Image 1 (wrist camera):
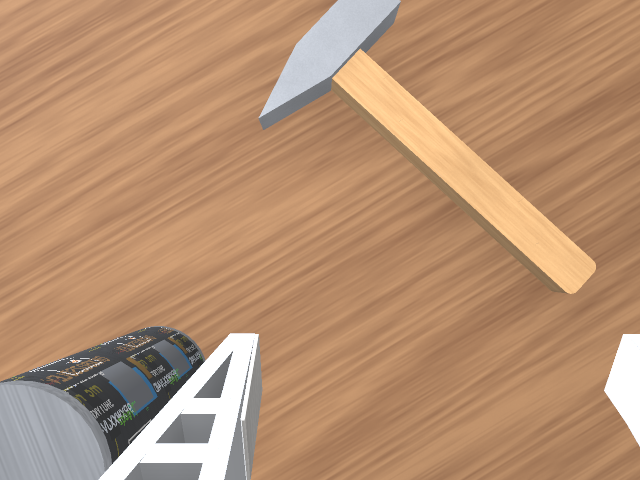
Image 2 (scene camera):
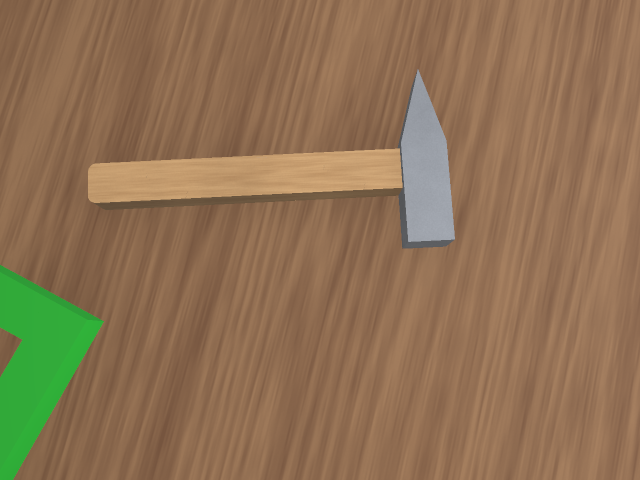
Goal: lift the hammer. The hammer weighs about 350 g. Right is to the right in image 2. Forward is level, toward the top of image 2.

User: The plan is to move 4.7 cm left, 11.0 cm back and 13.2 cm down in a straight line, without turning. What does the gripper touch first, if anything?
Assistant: Nothing
